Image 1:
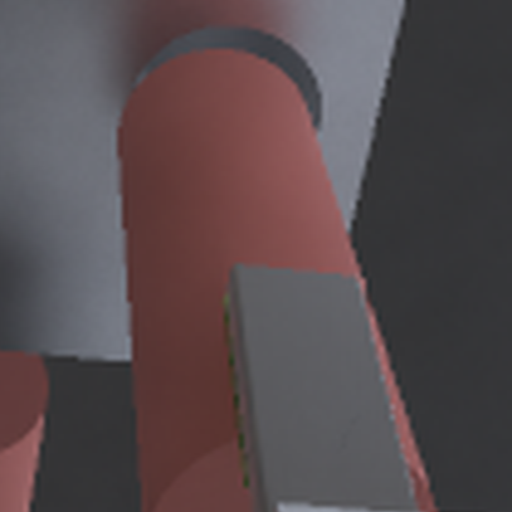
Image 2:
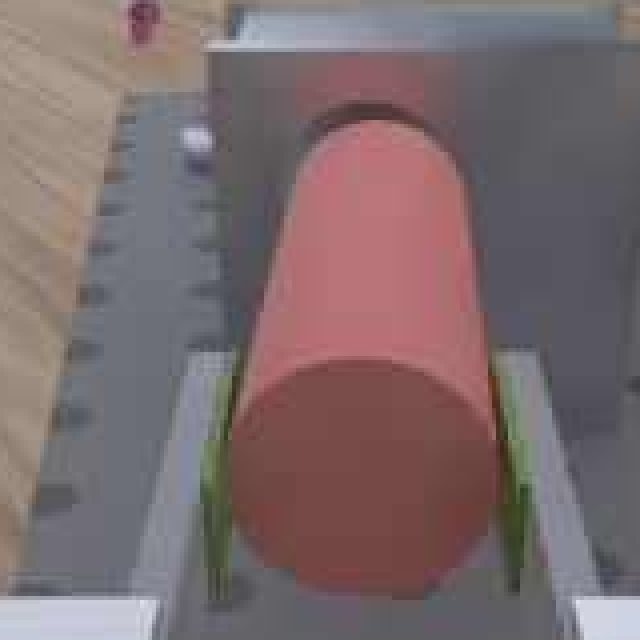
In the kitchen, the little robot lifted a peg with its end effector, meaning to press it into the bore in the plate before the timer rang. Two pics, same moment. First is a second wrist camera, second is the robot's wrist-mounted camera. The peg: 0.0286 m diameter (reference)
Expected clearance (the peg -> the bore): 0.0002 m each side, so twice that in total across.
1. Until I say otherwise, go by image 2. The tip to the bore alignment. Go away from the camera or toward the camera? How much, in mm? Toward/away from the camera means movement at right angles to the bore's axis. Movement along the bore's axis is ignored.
2 mm toward

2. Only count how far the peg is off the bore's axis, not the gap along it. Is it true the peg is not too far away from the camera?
No

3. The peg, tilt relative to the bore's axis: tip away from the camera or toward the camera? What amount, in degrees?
1.2 degrees away
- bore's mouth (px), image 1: (225, 115)
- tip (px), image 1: (214, 138)
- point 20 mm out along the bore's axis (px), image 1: (234, 182)
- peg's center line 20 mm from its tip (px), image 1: (227, 205)
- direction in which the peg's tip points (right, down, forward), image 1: [-0.06, -0.51, 0.86]
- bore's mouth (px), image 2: (367, 188)
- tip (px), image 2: (377, 207)
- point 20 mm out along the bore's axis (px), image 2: (368, 231)
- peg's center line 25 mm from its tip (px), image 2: (374, 262)
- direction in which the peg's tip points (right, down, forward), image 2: [0.03, -0.49, 0.87]
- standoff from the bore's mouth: 5 mm
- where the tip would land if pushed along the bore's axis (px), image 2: (377, 197)
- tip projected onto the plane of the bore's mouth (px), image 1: (212, 123)
